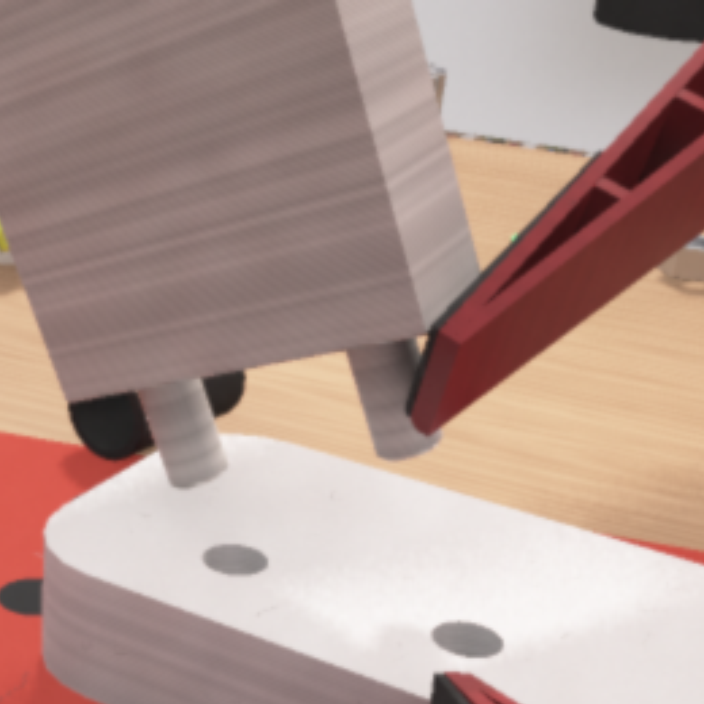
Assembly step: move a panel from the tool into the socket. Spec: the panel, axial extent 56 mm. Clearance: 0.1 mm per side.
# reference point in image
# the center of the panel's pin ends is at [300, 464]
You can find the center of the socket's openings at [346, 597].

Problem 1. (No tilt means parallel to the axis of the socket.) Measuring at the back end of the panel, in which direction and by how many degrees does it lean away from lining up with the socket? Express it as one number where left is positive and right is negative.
+23°

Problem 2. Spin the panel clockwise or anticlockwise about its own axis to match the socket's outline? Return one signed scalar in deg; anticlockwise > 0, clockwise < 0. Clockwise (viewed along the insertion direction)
0

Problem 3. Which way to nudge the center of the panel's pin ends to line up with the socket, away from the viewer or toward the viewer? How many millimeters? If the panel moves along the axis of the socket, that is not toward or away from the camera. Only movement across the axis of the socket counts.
Toward, 13 mm

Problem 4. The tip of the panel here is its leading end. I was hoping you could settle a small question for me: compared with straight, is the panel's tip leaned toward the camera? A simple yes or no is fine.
Yes

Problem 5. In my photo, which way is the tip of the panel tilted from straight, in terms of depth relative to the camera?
Toward the camera

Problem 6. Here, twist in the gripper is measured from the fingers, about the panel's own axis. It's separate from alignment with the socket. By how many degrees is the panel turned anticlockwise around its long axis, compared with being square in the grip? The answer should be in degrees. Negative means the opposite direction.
4

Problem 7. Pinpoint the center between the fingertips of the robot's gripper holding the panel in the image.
[170, 224]

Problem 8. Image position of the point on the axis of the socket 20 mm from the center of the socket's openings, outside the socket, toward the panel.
[371, 424]

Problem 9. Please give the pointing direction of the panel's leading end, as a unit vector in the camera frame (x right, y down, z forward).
[0.33, 0.87, 0.36]

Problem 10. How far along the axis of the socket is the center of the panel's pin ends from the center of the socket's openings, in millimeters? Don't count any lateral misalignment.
9 mm

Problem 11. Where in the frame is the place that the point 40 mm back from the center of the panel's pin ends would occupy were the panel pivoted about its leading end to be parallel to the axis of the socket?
[344, 88]

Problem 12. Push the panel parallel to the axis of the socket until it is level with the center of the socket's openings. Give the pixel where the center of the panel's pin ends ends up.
[291, 538]
